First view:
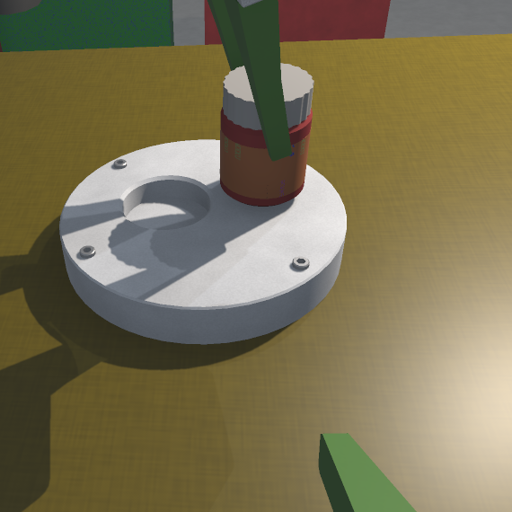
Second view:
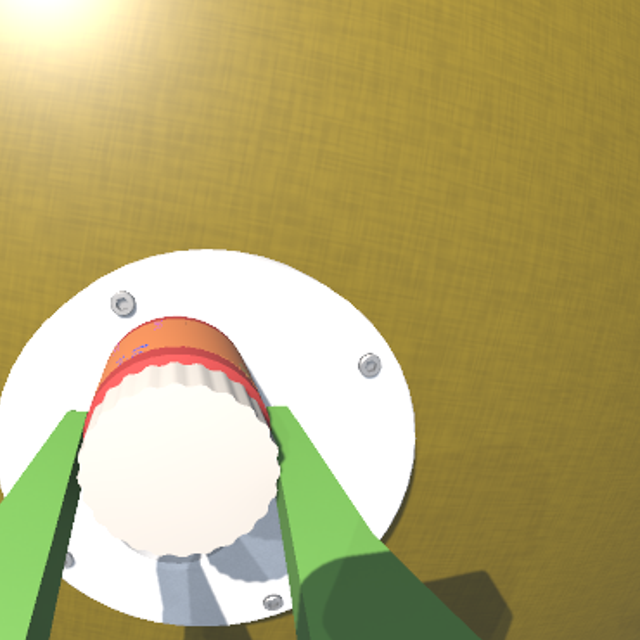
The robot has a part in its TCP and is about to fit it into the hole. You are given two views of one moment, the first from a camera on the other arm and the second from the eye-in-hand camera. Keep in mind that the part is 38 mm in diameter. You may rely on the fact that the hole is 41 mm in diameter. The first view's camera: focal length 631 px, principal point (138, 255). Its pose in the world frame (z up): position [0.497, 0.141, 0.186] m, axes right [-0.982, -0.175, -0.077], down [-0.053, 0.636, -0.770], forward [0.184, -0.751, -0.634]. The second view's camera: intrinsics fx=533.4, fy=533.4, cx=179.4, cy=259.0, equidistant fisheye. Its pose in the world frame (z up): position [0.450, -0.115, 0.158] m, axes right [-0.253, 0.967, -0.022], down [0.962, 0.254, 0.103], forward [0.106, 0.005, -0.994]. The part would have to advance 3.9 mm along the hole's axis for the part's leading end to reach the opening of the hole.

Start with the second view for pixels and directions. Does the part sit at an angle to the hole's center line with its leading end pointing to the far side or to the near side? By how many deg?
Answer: 0°

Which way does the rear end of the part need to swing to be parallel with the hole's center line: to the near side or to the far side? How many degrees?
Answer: 0°

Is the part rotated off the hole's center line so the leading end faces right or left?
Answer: Left

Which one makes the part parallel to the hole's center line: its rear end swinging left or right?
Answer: Left

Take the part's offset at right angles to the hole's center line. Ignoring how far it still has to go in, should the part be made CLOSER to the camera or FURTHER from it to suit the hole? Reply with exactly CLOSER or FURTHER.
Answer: FURTHER

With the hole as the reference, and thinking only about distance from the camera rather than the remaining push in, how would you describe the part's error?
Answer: Closer to the camera than the target
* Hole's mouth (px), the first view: (166, 201)
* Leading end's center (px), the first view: (261, 183)
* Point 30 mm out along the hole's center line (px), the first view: (162, 143)
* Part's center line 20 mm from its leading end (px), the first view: (263, 146)
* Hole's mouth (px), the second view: (174, 515)
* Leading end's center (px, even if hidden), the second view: (175, 383)
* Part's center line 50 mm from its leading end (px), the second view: (178, 476)
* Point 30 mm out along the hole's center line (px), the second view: (171, 577)
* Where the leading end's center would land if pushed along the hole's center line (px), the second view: (175, 379)
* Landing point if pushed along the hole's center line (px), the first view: (261, 191)

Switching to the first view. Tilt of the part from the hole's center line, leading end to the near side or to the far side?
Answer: Far side

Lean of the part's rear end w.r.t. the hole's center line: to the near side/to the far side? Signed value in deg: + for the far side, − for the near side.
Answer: -2
